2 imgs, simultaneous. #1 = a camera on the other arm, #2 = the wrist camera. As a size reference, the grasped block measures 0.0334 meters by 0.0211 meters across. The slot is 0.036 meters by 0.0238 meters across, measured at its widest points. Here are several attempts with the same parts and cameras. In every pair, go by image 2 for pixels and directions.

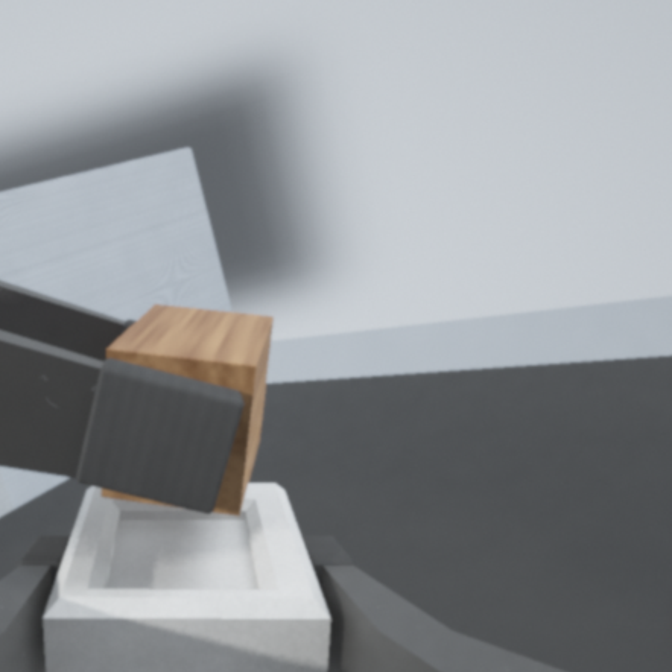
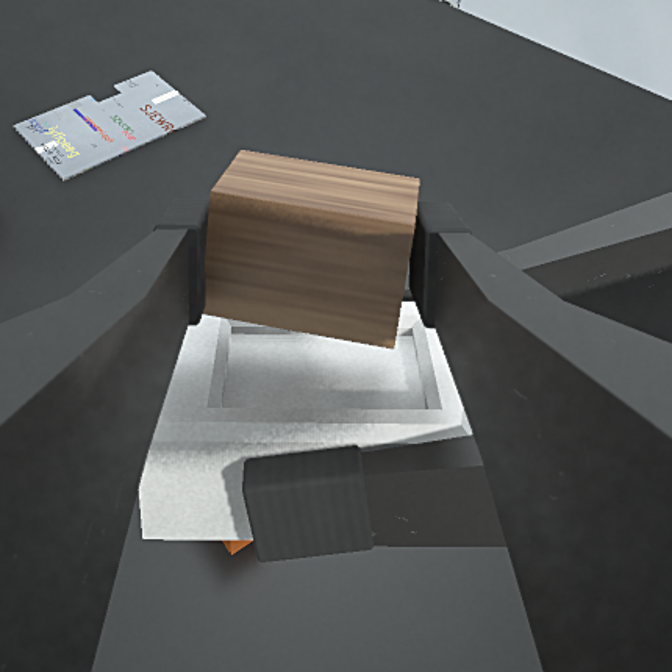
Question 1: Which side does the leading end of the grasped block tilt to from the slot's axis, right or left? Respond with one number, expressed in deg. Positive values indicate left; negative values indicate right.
+5.3

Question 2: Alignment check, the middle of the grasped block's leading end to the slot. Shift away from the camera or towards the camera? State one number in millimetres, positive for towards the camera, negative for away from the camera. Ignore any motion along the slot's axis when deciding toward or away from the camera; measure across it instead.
+0.8

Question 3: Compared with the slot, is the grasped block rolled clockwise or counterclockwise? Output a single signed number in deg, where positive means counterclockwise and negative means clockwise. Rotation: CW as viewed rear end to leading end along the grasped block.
-9.6

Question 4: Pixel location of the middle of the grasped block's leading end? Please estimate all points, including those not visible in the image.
(306, 301)

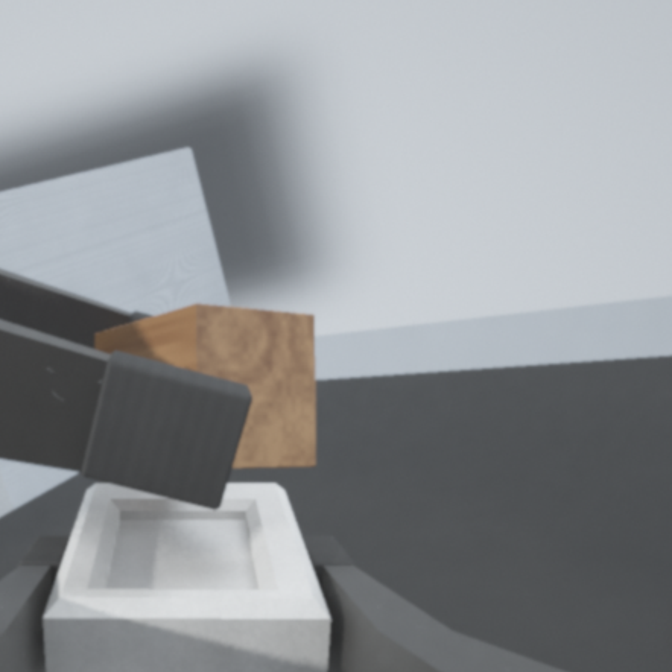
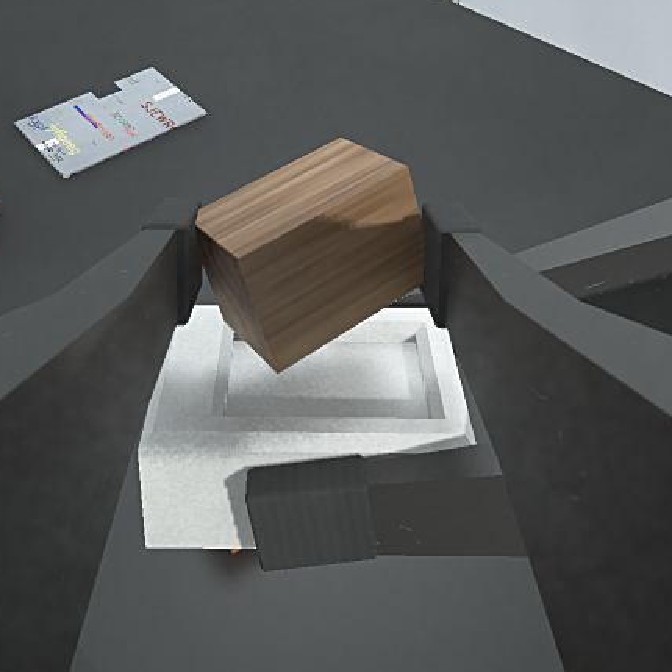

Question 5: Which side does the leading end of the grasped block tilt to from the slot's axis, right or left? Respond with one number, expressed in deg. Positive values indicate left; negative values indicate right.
-15.9

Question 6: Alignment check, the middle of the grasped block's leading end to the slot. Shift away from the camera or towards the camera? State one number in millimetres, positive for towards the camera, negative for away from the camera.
+2.6

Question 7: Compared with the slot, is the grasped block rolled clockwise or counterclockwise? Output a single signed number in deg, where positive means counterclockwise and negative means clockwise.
+30.9

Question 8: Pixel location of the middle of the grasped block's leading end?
(328, 300)

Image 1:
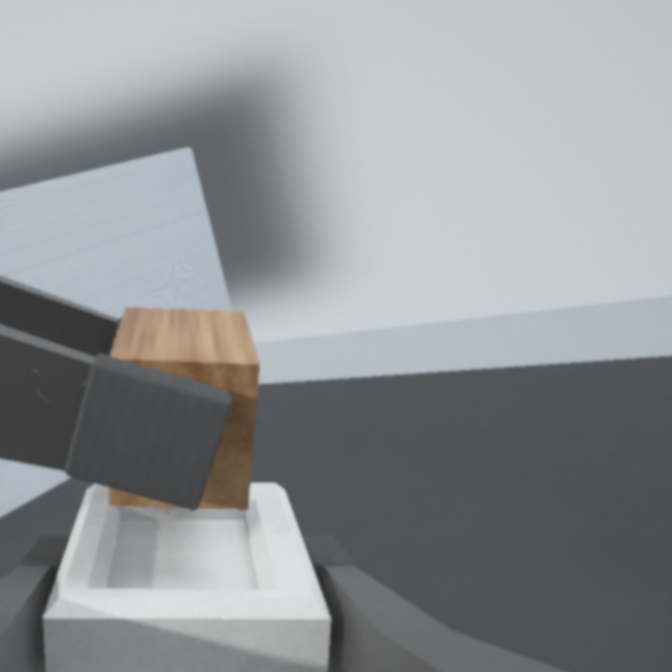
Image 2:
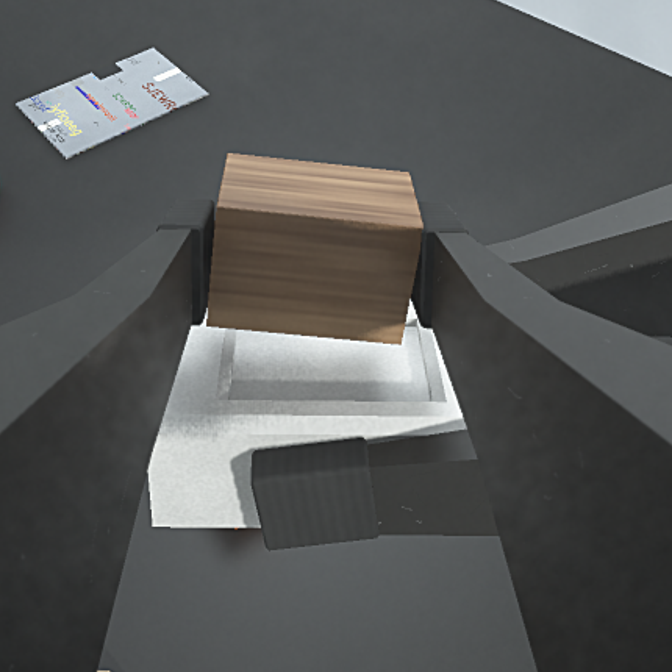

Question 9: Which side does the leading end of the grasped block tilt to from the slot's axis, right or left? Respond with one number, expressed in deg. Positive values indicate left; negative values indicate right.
+5.8

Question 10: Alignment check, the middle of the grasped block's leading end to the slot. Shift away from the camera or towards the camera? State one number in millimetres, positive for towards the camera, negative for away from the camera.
-0.7

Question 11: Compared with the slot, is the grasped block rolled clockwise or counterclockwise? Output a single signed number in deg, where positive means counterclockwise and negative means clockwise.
0.0

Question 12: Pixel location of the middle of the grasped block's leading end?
(304, 301)

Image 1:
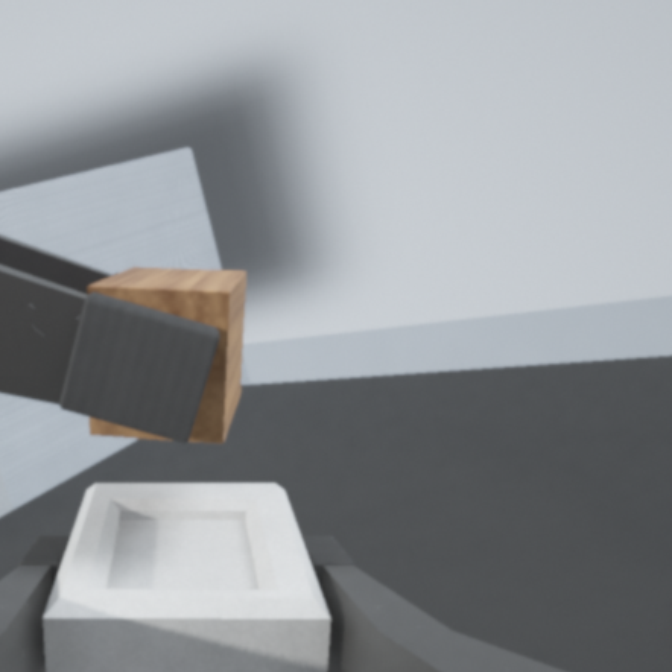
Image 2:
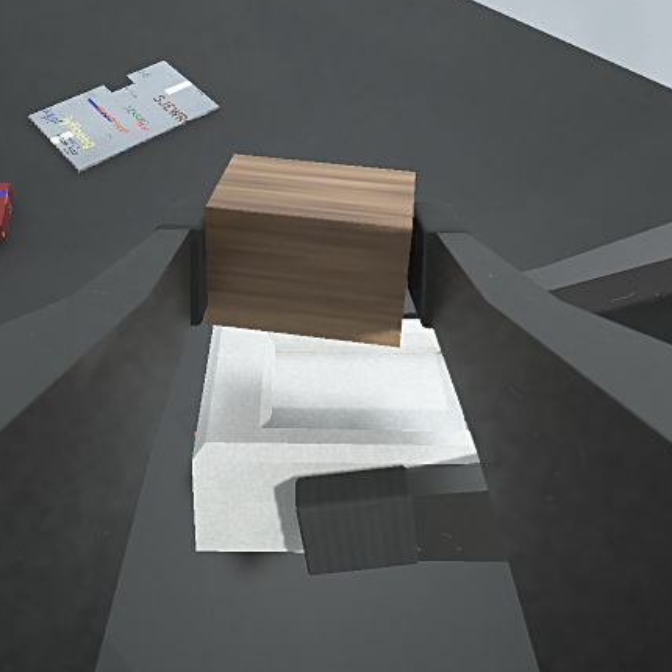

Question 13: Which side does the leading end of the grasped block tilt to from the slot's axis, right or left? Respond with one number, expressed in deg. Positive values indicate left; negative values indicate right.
+1.2

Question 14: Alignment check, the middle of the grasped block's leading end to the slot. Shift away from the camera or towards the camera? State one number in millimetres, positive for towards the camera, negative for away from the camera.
-2.5

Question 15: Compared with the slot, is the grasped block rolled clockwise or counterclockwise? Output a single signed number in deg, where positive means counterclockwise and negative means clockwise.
-8.2

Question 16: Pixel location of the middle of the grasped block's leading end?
(309, 301)

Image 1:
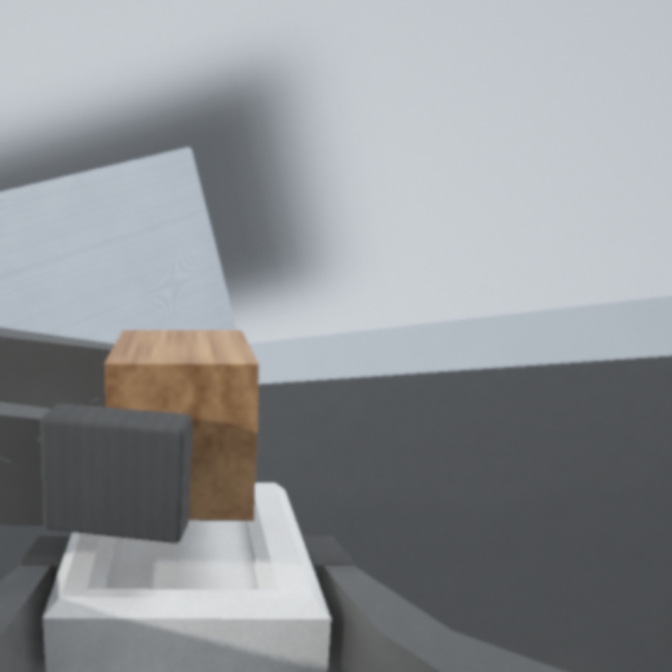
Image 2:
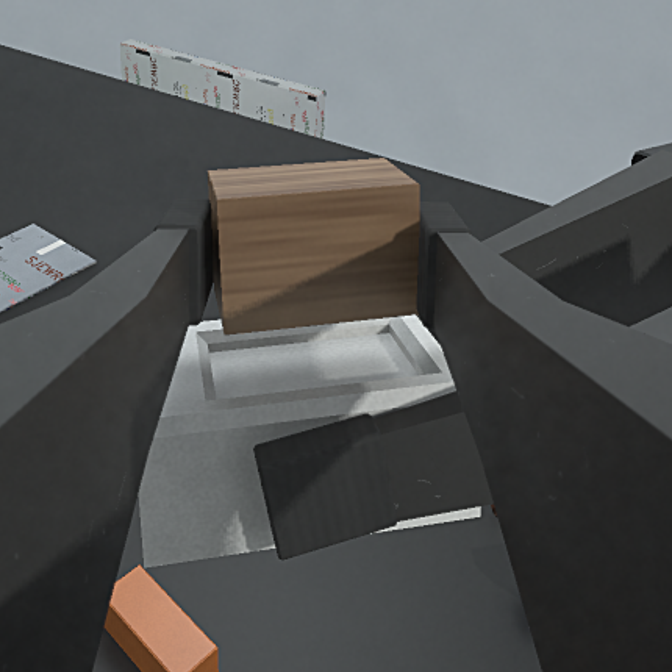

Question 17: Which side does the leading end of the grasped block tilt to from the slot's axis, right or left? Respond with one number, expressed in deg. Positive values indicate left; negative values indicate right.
-0.1

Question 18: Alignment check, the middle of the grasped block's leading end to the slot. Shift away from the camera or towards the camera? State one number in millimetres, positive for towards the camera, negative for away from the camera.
-0.1

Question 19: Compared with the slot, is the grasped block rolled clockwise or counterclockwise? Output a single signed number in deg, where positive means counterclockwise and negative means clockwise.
0.0

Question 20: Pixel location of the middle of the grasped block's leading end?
(312, 301)
